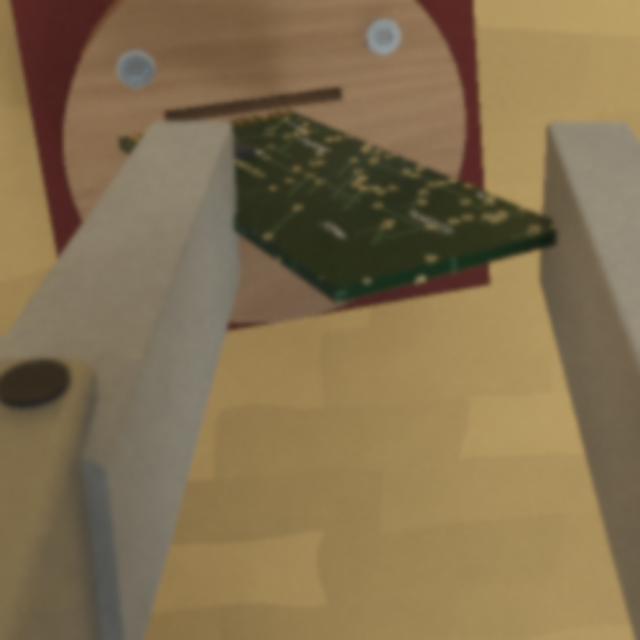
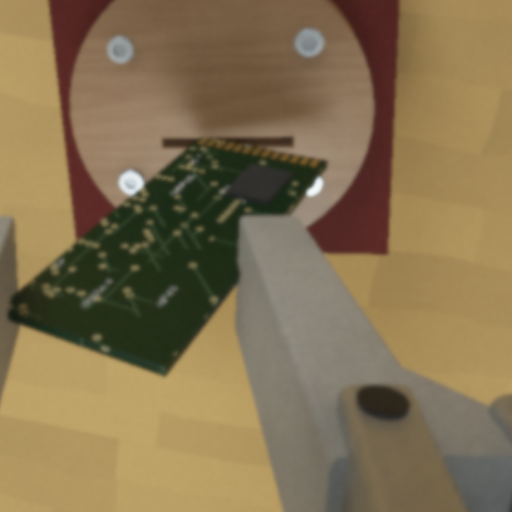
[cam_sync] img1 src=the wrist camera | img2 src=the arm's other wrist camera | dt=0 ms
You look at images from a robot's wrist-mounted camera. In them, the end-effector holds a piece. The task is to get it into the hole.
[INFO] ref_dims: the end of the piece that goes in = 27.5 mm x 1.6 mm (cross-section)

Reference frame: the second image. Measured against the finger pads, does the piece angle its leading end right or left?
Right
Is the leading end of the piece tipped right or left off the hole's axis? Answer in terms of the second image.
Right
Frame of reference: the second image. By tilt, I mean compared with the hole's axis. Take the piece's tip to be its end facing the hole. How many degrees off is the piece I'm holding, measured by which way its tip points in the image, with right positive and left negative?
18°
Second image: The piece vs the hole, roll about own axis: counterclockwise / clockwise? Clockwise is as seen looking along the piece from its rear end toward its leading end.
Clockwise
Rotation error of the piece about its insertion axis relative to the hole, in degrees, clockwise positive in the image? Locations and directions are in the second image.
+4
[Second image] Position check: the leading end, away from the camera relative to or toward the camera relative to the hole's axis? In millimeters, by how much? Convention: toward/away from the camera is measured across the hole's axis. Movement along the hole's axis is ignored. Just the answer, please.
Toward, 2 mm
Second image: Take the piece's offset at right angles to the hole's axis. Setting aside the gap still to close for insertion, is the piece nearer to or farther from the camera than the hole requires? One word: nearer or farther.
nearer
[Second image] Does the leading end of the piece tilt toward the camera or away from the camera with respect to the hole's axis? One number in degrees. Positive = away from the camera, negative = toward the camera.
-8
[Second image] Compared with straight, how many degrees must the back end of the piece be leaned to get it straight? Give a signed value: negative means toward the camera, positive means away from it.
-8°
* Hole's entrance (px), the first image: (254, 105)
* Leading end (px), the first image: (207, 127)
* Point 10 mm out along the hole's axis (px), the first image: (260, 125)
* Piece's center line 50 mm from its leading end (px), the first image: (367, 213)
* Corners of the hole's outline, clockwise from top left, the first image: (164, 111), (340, 87), (342, 100), (165, 124)
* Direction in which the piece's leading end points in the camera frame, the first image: [-0.50, -0.14, 0.85]
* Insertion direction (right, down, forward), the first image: [-0.20, -0.26, 0.94]
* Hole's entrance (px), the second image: (226, 142)
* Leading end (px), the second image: (262, 151)
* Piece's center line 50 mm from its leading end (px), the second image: (143, 272)
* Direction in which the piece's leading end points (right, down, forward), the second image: [0.50, -0.40, 0.76]
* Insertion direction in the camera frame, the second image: [0.20, -0.36, 0.91]
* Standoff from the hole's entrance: 6 mm
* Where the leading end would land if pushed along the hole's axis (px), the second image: (263, 140)
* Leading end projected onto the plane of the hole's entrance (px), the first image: (205, 115)
